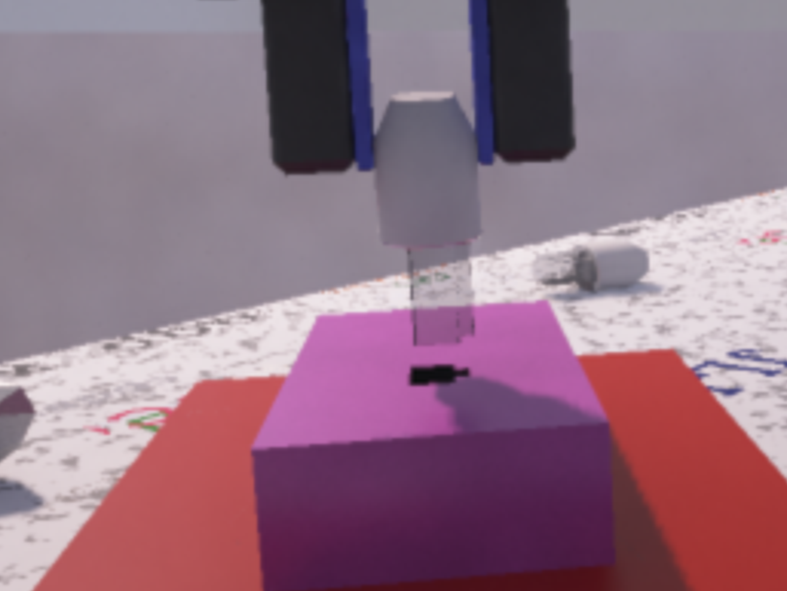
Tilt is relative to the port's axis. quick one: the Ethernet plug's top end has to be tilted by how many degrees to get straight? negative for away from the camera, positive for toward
-5°
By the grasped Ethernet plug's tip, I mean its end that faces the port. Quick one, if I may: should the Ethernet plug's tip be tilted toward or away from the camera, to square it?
Toward
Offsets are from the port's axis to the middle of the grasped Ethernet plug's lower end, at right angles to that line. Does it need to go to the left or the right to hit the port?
left
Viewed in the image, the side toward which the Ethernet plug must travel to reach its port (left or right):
Left
